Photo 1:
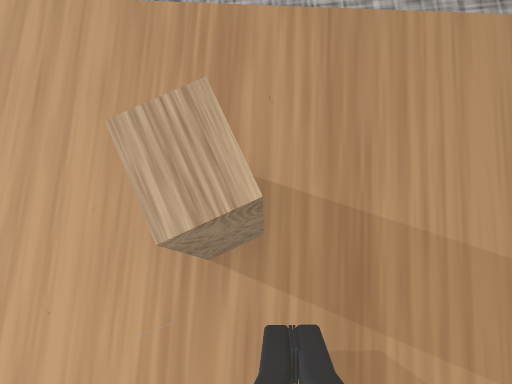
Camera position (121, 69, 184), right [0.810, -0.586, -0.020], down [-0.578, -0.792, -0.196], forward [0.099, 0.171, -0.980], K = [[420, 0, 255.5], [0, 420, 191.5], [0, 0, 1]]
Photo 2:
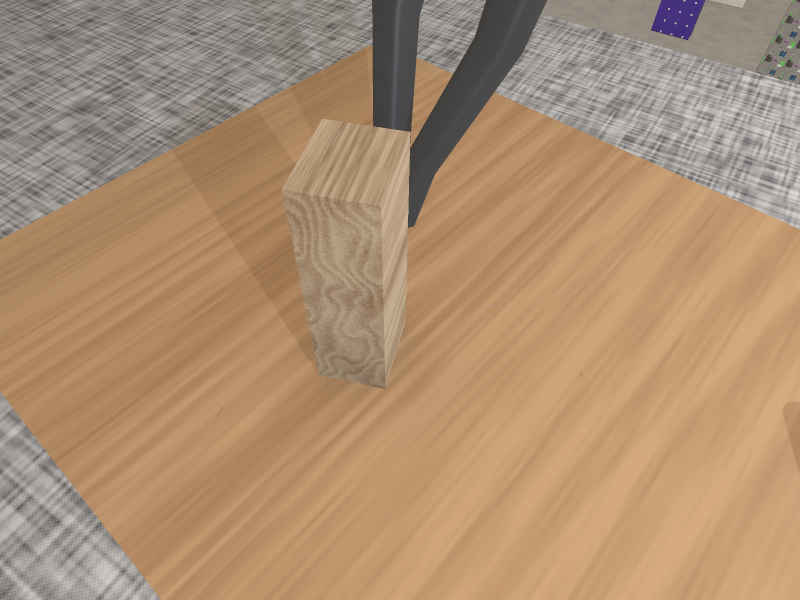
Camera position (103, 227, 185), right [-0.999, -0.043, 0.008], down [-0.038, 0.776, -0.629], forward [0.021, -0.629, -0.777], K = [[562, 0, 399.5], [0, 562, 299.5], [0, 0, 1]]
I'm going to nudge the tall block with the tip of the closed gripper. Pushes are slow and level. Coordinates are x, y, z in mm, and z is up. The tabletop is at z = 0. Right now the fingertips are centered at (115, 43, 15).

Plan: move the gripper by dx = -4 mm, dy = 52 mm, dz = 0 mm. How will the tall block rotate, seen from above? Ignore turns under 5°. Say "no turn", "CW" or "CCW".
CW
